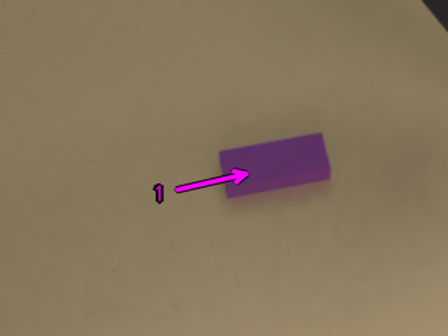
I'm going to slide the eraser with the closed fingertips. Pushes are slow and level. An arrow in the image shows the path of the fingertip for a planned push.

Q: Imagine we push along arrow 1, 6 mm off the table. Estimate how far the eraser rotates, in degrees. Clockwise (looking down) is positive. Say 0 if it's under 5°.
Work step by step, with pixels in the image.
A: The push goes from (177, 189) to (245, 174).
In the image, it goes mostly right.
The center of mass is at (274, 165).
The push's line passes through the center of mass.
Pushing right, through the center of mass, slides it with almost no turn.
Answer: 0
